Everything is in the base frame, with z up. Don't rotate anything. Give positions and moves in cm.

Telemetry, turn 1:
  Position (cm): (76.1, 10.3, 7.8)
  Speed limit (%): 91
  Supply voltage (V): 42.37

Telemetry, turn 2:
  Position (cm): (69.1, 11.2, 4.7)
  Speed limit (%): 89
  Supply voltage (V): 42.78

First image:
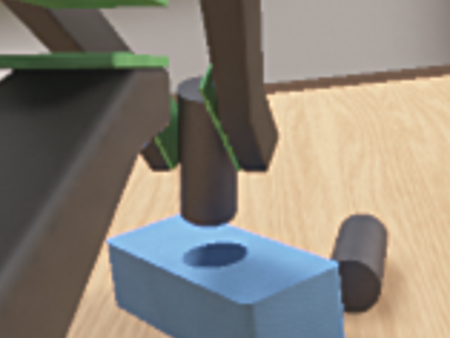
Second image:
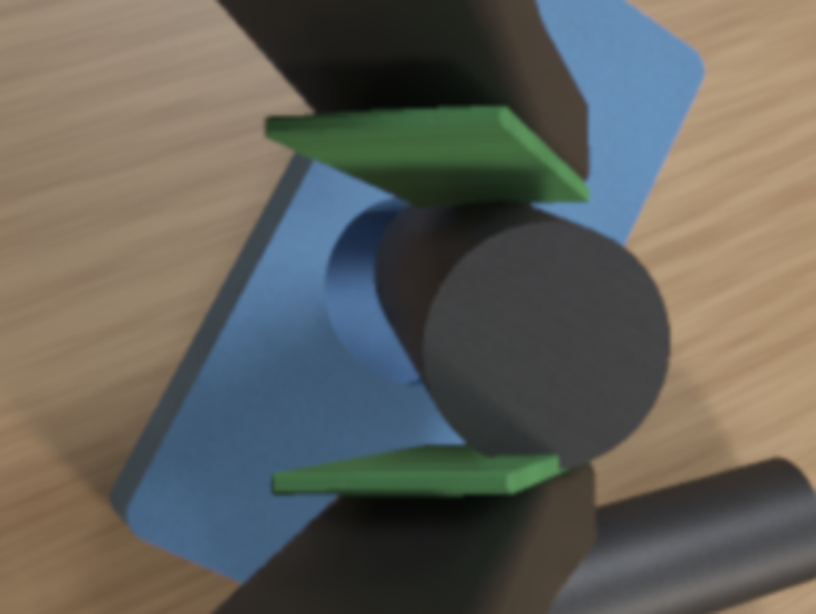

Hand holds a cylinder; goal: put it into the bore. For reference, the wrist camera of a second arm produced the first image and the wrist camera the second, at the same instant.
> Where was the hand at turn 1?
(76.1, 10.3, 7.8)

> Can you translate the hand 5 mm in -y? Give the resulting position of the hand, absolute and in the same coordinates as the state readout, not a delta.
(69.1, 10.7, 4.7)
